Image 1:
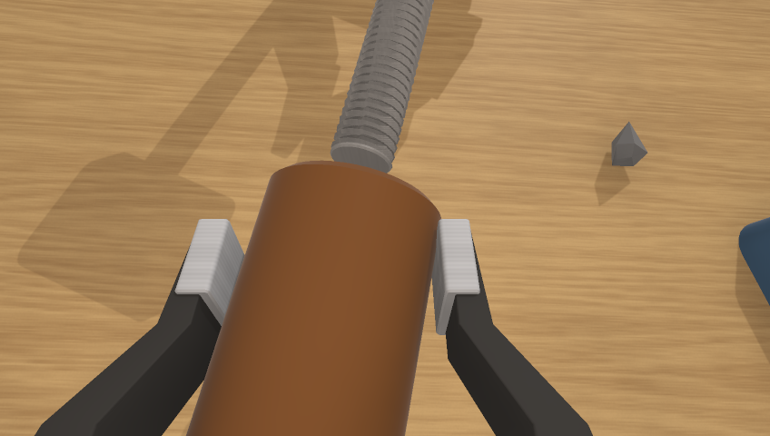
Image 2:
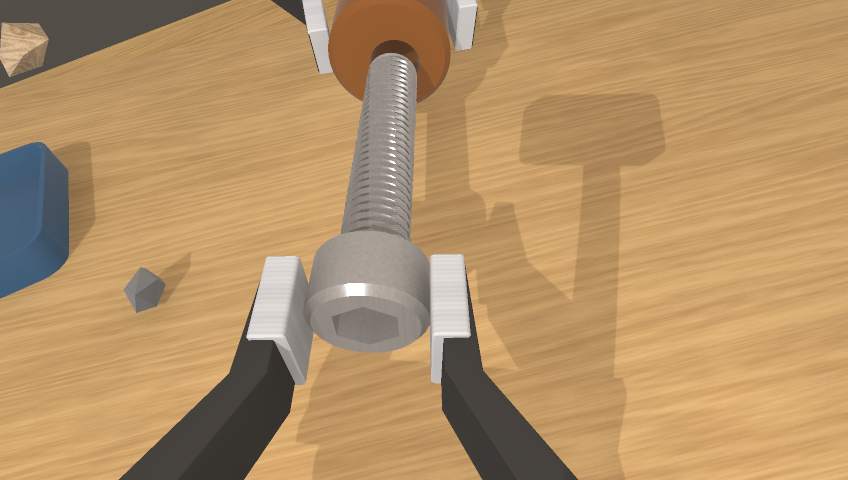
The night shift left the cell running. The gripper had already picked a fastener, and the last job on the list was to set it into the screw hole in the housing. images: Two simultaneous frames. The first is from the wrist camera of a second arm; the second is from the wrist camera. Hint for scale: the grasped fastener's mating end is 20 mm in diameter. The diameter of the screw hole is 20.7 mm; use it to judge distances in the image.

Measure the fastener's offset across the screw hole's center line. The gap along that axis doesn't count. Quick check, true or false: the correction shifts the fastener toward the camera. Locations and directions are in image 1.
False
